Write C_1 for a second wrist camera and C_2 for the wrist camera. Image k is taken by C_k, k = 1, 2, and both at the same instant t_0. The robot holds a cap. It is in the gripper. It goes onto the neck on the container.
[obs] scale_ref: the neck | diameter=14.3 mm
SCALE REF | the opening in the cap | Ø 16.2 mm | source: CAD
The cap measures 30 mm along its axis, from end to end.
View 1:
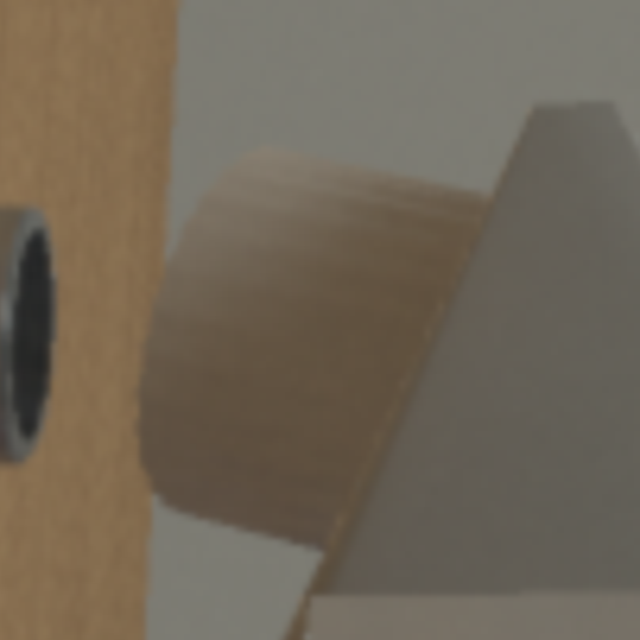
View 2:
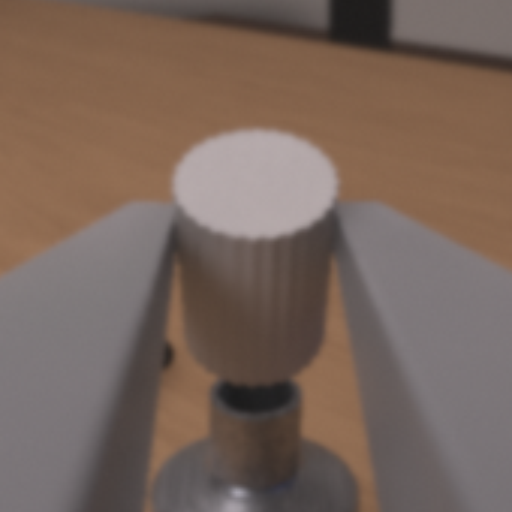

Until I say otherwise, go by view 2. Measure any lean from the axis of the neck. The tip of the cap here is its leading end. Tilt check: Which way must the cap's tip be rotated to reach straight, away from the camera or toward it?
The tip must be rotated 21.6° toward the camera.
